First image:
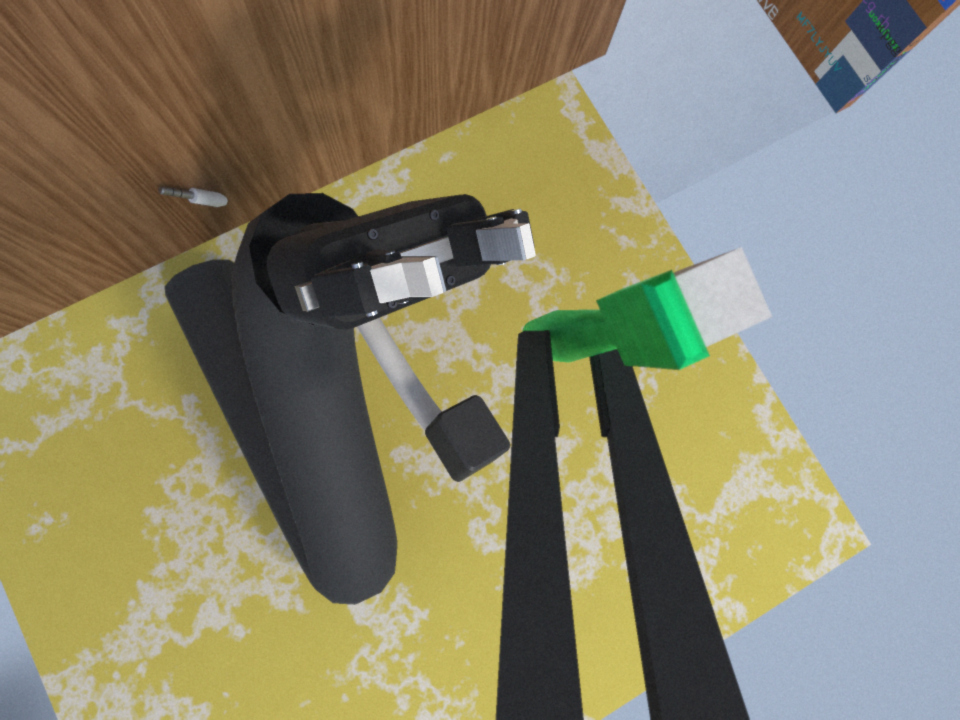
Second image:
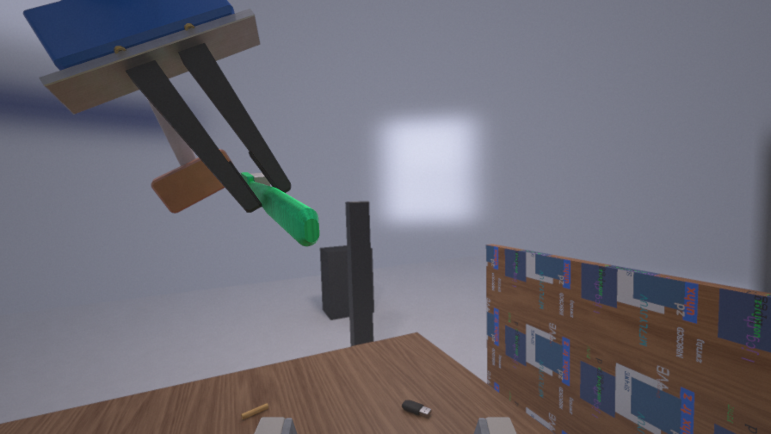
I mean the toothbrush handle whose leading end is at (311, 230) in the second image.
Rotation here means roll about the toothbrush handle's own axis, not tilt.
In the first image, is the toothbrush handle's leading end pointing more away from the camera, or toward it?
Away
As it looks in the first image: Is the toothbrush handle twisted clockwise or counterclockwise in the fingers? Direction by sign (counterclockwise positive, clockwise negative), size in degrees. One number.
24
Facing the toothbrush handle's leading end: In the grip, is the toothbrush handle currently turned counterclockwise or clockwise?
Clockwise
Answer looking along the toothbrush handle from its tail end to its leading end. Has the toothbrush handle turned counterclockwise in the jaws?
Yes
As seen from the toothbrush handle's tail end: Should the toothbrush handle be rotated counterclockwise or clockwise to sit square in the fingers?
Clockwise
